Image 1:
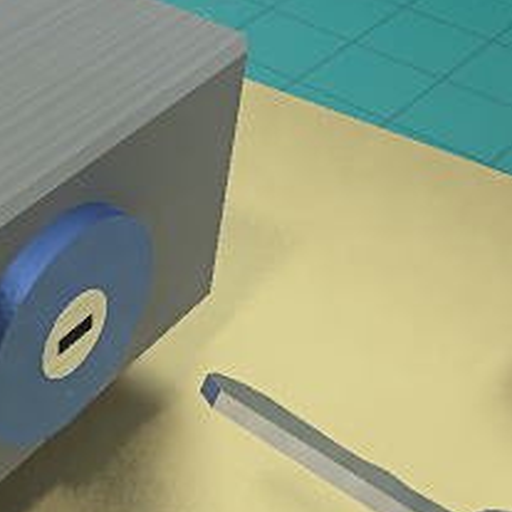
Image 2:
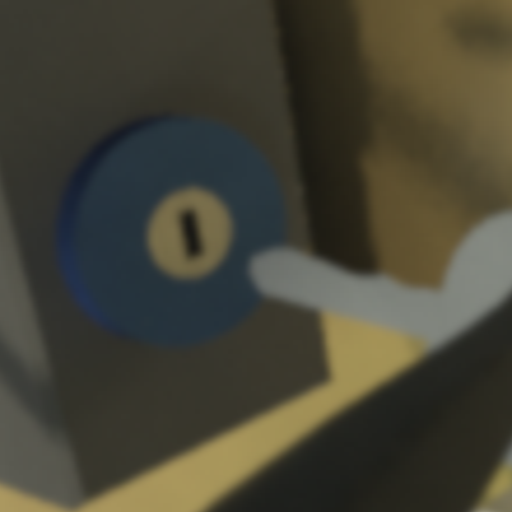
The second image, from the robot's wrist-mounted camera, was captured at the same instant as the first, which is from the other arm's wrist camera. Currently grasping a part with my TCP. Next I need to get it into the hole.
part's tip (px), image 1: (207, 381)
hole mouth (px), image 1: (75, 334)
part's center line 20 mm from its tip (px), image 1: (367, 481)
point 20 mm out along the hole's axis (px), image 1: (214, 416)
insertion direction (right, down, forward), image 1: [-0.76, -0.45, 0.47]
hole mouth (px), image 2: (191, 233)
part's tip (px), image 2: (258, 265)
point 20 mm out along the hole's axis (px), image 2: (297, 254)
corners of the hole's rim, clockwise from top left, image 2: (177, 212), (195, 207), (204, 254), (187, 259)
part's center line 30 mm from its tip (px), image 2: (447, 316)
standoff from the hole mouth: 19 mm
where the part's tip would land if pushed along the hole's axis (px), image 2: (158, 245)
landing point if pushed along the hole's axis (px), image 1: (75, 305)
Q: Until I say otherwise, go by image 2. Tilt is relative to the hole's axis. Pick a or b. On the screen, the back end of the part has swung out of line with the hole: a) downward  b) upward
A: a
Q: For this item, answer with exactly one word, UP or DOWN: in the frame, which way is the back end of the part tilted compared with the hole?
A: DOWN
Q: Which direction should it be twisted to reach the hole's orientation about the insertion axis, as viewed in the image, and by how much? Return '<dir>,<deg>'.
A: counterclockwise,29.0
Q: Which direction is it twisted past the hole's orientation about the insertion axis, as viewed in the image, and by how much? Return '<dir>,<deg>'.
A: clockwise,29.0
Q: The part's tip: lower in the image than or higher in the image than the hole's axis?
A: lower
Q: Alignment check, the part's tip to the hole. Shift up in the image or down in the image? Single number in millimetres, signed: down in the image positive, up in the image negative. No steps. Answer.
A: -2
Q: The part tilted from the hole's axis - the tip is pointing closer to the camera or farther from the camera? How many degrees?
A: closer, 1.4°
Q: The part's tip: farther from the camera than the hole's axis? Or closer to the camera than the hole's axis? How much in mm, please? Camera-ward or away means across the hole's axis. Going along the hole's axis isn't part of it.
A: closer, 4 mm
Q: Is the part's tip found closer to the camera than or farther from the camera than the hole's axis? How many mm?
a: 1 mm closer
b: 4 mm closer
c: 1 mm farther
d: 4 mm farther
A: b
